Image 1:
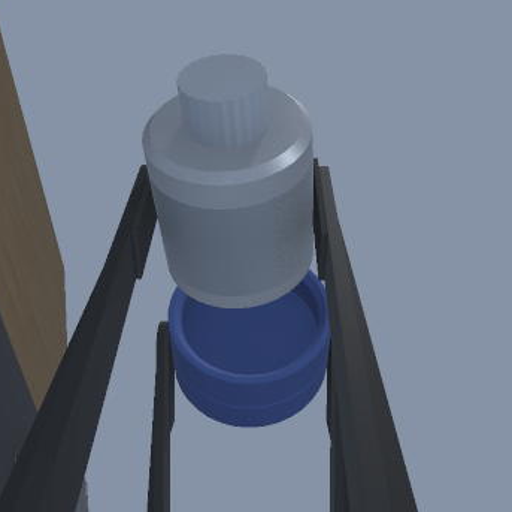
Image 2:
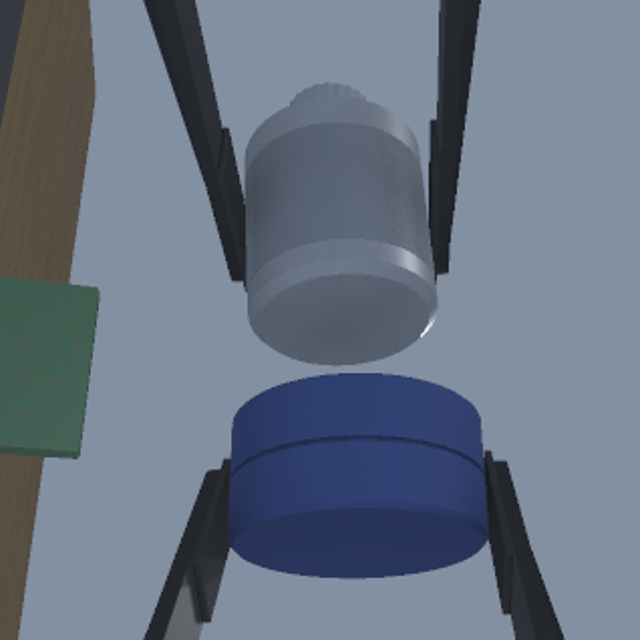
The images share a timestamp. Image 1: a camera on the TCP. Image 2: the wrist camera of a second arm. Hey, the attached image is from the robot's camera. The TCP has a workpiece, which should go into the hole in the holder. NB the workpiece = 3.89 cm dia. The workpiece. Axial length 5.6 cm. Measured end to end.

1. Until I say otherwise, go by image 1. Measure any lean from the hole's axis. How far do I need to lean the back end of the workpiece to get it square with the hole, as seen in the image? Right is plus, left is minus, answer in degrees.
3°
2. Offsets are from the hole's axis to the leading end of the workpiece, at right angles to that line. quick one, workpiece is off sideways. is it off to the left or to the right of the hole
to the left
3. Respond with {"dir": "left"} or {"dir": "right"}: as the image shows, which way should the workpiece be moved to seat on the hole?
{"dir": "right"}
